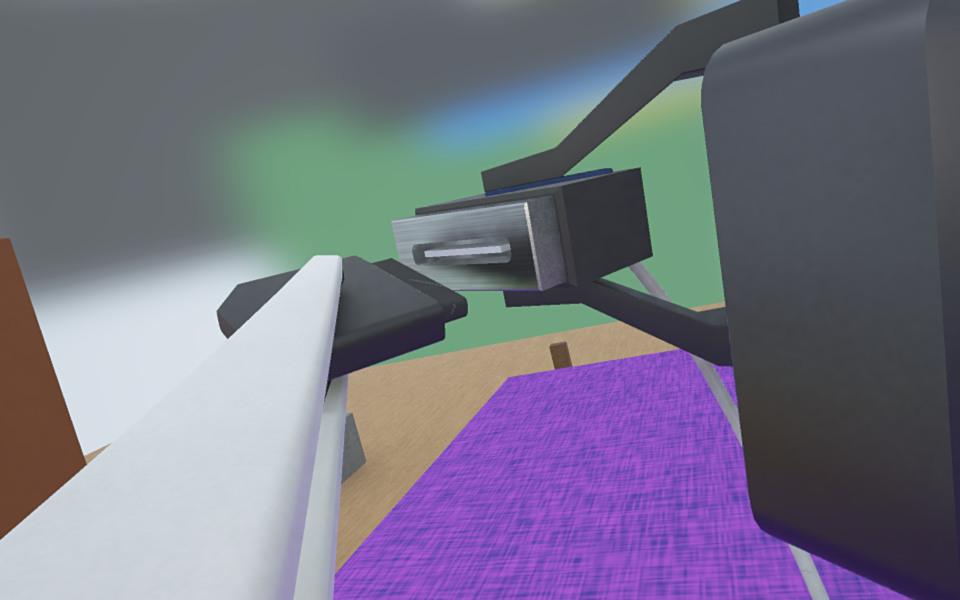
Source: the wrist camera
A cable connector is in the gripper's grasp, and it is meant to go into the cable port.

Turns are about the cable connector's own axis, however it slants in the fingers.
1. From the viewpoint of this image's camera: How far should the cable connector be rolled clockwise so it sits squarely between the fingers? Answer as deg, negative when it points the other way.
+3
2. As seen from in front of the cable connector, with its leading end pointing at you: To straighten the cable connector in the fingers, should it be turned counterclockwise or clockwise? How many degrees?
3 degrees counterclockwise
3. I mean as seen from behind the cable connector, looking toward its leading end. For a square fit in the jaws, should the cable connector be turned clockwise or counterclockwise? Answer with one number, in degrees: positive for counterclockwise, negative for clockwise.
-3
